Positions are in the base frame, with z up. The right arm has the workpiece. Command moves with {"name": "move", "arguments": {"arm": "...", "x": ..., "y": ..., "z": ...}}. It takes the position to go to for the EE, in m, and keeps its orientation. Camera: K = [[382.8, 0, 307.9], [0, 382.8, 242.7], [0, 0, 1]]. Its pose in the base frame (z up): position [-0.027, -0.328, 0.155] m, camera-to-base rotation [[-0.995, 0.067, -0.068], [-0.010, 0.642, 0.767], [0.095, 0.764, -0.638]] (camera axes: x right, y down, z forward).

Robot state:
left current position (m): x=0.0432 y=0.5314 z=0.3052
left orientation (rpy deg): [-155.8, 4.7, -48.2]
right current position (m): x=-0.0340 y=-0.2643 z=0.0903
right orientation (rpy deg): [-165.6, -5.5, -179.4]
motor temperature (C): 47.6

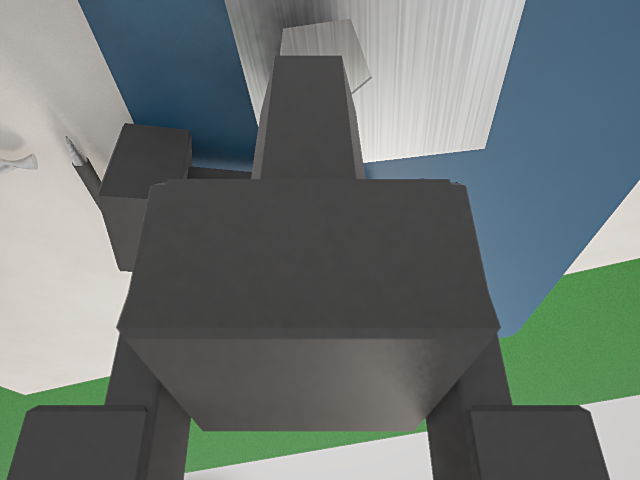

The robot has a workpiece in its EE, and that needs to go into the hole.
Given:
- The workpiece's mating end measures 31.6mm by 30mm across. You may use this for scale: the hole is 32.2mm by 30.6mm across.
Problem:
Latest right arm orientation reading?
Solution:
[-165.6, -5.5, -179.4]
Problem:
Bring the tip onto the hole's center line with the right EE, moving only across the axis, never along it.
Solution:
{"name": "move", "arguments": {"arm": "right", "x": -0.0383, "y": -0.2700, "z": 0.0907}}
